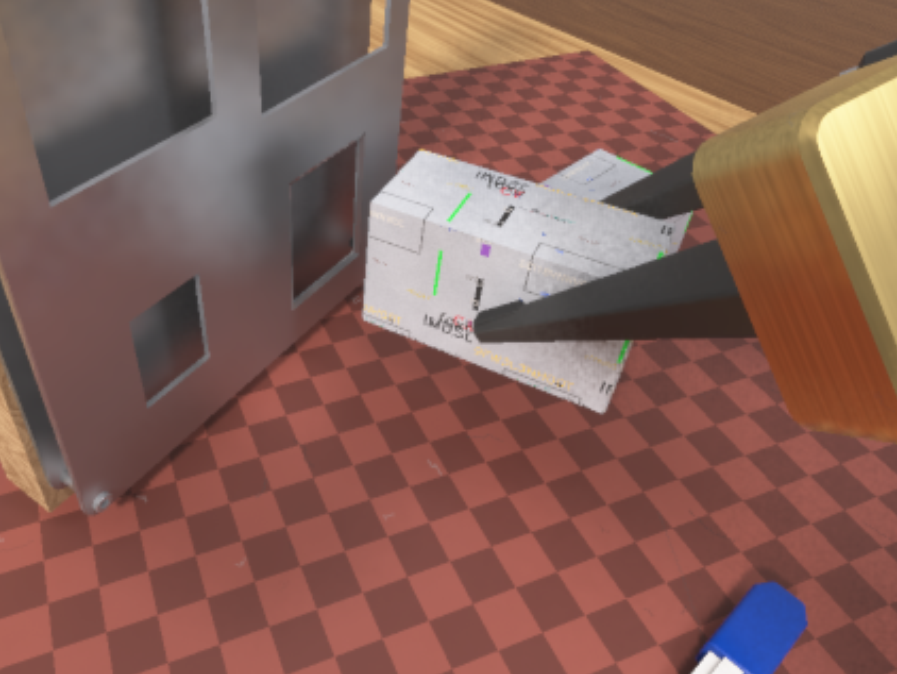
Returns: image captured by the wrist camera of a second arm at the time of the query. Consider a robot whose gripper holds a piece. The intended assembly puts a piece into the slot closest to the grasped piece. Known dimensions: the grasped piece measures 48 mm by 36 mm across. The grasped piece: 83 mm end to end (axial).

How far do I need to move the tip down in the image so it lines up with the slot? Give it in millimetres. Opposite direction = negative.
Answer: 4.8
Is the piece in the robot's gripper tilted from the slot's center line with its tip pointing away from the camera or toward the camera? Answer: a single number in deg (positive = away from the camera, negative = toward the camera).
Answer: -6.0
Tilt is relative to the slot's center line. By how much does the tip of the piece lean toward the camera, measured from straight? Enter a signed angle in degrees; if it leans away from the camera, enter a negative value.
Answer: 6.0°
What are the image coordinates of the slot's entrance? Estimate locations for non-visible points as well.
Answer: [328, 223]
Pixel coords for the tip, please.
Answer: [389, 235]
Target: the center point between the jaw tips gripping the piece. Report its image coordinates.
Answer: [504, 286]
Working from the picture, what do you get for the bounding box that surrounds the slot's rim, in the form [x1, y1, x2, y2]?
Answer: [293, 139, 361, 303]
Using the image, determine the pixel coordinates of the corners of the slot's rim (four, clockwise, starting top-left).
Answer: [293, 186], [361, 139], [356, 253], [295, 303]
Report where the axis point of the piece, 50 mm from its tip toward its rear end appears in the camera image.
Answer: [533, 284]
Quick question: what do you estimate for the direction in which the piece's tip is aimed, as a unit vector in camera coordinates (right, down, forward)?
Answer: [-0.87, -0.34, 0.35]
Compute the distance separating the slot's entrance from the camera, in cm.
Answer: 26.8 cm
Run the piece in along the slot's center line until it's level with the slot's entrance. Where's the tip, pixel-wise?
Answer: [331, 209]
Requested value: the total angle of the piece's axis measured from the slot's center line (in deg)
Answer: 7.5°
